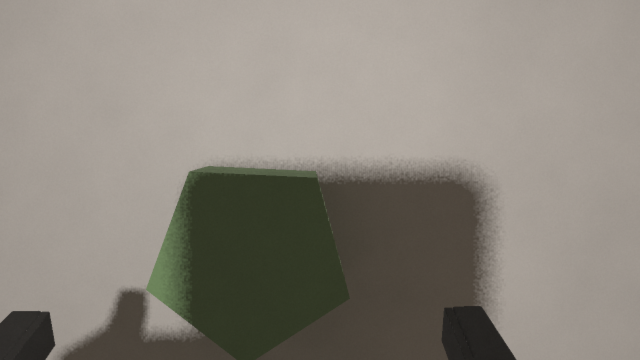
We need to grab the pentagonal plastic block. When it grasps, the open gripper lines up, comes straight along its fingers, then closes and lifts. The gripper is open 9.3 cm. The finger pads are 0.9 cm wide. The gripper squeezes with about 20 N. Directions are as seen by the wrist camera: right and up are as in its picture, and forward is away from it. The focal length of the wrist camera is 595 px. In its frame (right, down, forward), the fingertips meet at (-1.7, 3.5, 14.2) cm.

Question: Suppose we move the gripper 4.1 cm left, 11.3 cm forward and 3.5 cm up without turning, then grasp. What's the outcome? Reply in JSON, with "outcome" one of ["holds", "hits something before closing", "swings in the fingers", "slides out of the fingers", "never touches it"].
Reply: {"outcome": "hits something before closing"}

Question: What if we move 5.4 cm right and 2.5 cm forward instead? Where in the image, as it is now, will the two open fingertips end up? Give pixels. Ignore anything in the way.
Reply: (285, 305) and (615, 302)

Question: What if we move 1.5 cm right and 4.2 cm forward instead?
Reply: (162, 294) and (462, 291)

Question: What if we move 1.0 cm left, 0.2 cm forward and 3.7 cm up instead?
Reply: (15, 172) and (399, 169)
